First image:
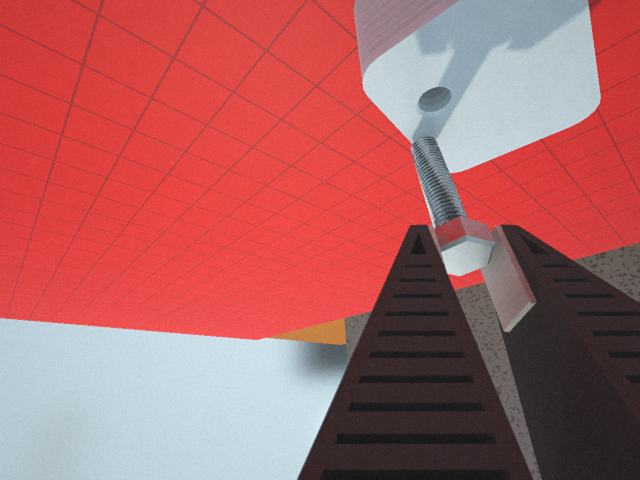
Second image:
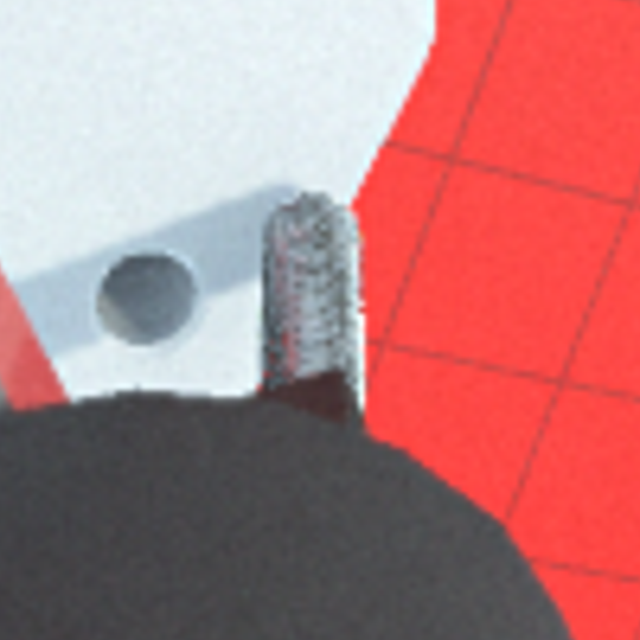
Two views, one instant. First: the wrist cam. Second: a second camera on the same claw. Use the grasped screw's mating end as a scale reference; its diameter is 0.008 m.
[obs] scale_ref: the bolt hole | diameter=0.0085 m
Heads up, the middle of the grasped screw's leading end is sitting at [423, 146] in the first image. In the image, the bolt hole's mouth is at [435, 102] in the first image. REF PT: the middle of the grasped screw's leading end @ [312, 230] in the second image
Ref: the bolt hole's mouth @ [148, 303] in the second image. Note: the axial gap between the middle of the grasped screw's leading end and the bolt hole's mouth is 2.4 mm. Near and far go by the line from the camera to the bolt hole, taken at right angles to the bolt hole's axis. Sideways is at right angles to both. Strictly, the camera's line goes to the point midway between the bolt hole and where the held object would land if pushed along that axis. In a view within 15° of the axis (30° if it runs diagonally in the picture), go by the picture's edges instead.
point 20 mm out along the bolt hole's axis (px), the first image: [450, 164]
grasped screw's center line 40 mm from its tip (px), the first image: [459, 250]
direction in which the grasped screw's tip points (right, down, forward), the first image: [0.00, -0.75, 0.66]
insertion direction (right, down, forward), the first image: [-0.04, -0.91, 0.42]
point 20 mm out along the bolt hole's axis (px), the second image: [198, 419]
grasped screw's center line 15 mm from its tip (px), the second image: [311, 336]
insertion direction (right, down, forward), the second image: [-0.25, -0.30, 0.92]
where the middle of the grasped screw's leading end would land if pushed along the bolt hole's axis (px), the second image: [305, 219]
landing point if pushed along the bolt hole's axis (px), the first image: [422, 140]
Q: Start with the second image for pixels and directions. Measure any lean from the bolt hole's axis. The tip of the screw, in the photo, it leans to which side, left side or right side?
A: right
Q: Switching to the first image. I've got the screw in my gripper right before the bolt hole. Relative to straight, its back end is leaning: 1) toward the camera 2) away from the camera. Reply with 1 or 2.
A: 1
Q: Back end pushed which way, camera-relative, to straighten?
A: Away from the camera.
